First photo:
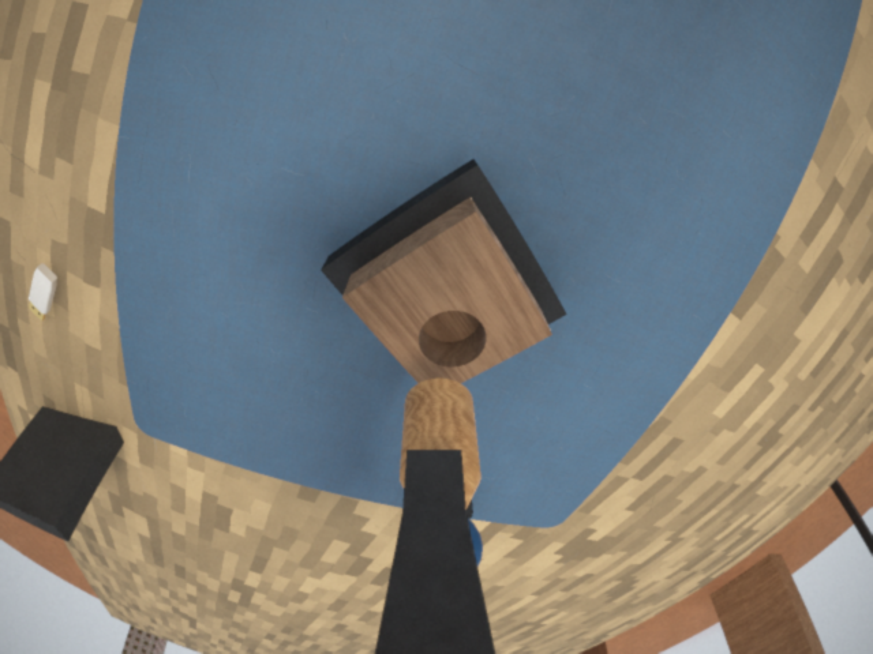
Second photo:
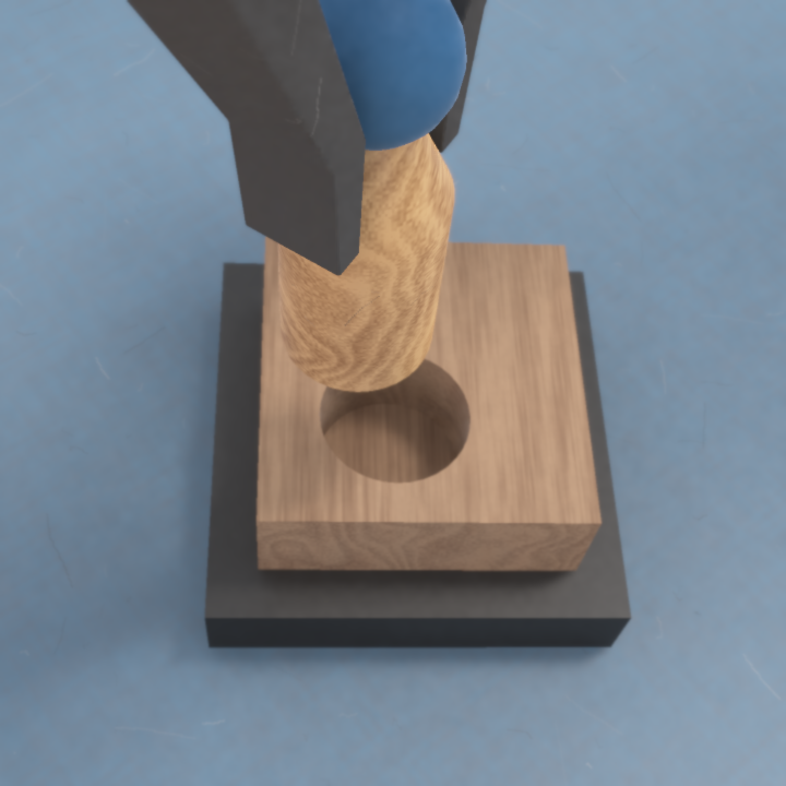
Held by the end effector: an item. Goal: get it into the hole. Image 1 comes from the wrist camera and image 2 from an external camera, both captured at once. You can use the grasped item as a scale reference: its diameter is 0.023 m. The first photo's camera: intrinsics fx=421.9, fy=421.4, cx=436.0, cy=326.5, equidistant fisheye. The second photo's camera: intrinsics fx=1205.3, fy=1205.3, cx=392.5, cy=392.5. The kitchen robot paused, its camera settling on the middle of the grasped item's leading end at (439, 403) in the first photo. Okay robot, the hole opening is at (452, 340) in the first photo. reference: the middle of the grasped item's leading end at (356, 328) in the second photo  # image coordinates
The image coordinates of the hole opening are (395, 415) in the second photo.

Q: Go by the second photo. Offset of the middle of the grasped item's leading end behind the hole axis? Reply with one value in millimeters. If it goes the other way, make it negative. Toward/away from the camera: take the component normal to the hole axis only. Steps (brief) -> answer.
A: The second photo: leading end at (356, 328), hole at (395, 415)
The first photo: leading end at (439, 403), hole at (452, 340)
Let g be the gap along the axis, d the offset away from the second photo's camera, and s the offset to the right in the second photo
s ≈ -8.0 mm
In the second photo it looks 12.0 mm out along the axis: 0.51 g + 0.86 d + 0.03 s = 12.0
In the first photo it looks 20.9 mm out along the axis: 0.56 g - 0.78 d - 0.29 s = 20.9
Solving: g = 29.0 mm, d = -3.0 mm
So: -3.0

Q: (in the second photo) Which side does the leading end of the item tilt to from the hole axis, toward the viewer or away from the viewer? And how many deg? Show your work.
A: If it were straight, the item would be seen about 34° from end-on
It's seen about 34° from end-on
Its rear end leans 34 - 34 = 0°
So: 0°

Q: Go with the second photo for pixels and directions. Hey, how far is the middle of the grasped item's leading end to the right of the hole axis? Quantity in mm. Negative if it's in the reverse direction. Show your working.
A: Leading end at (356, 328), hole at (395, 415)
Gap along the axis ≈ 29.2 mm
Pushed straight in, it lands at (347, 424)
Its miss has a component of 46.6 px to the left
Scale that way ≈ 5.8 px/mm
Offset = 46.6 / 5.8 = 8.0 mm
So: -8.0

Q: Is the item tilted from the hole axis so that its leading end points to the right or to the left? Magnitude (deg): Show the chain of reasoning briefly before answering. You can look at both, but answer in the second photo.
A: Leading end at (356, 328)
50 mm back along its center line: (373, 85)
If it were straight, that would be at (380, 85)
The difference has a component of 7.2 px to the left
At about 8.64 px/mm, that's 7.2 / 8.64 = 0.8 mm
Its rear end leans asin(0.8 / 50) = 1° that way, so its leading end points to the right
So: Right, 1°

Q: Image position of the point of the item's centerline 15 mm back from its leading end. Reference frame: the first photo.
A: (439, 435)

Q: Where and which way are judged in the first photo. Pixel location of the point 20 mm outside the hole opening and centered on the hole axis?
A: (455, 372)

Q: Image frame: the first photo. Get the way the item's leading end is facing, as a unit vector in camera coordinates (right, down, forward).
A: [-0.01, -0.54, 0.84]

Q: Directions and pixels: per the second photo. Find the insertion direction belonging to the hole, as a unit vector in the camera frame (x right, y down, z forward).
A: [-0.08, 0.52, 0.85]

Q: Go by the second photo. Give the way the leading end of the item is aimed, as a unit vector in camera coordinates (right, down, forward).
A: [-0.06, 0.52, 0.85]

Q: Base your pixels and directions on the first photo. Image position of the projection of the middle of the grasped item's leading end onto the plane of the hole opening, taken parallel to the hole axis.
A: (437, 353)
